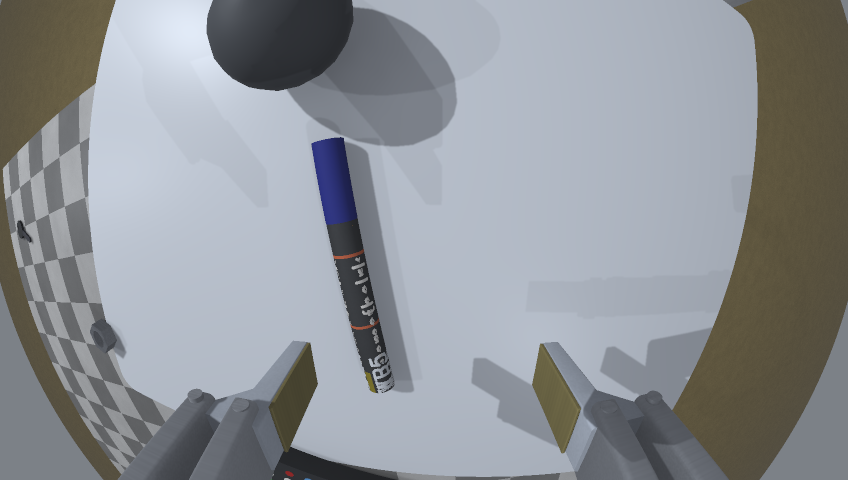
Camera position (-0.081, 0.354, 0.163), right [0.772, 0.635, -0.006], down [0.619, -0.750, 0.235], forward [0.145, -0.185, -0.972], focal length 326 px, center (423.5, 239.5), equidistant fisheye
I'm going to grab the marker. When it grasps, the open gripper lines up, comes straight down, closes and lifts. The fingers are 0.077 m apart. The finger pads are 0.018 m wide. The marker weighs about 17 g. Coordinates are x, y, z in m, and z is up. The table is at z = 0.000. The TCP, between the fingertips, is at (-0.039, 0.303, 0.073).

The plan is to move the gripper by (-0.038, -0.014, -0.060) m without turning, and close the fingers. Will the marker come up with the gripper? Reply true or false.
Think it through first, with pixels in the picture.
Open fingertips: (279, 270) and (427, 273)
Their height above the table: 0.013 m
Way in: clear.
The fingers overlap it by 0.003 m from their tips.
They meet a corner or a slope.
That's too steep for friction to hold.
Answer: false

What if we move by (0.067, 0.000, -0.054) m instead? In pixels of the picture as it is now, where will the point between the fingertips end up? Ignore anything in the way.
(518, 370)

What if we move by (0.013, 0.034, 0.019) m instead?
(540, 352)

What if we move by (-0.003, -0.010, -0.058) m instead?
(407, 310)
